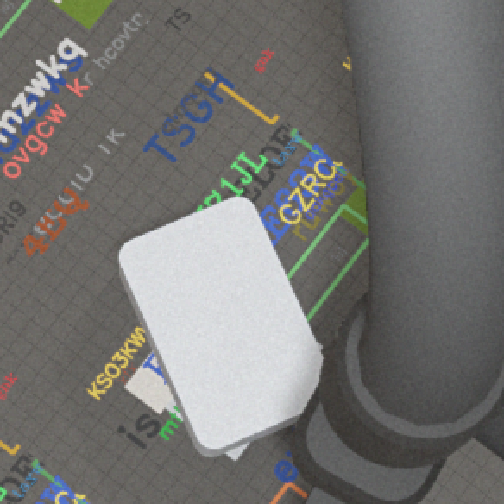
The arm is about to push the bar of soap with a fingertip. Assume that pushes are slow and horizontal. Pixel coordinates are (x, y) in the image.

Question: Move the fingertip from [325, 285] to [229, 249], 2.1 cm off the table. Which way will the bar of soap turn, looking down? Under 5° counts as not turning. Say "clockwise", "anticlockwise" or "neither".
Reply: anticlockwise
